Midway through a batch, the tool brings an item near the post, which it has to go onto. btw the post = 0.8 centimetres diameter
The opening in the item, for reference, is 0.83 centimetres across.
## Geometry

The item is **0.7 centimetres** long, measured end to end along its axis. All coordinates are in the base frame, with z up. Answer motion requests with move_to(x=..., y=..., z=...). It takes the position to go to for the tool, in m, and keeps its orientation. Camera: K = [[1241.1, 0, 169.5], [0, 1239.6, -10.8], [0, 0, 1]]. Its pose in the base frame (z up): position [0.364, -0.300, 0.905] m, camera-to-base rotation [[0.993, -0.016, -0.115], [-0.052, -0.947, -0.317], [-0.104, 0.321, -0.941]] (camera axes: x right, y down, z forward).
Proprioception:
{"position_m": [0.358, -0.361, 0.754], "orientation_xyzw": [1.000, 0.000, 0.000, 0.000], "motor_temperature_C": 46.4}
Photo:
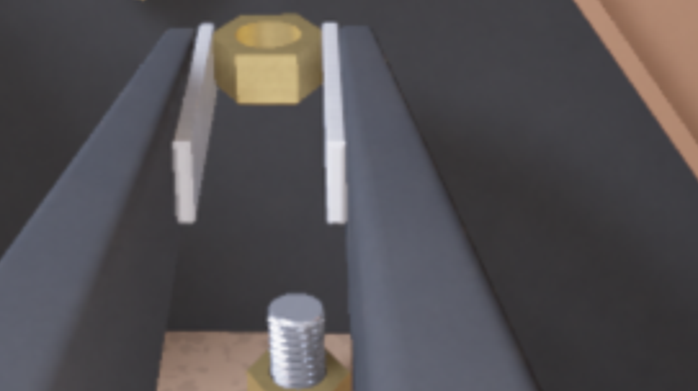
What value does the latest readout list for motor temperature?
46.4 C
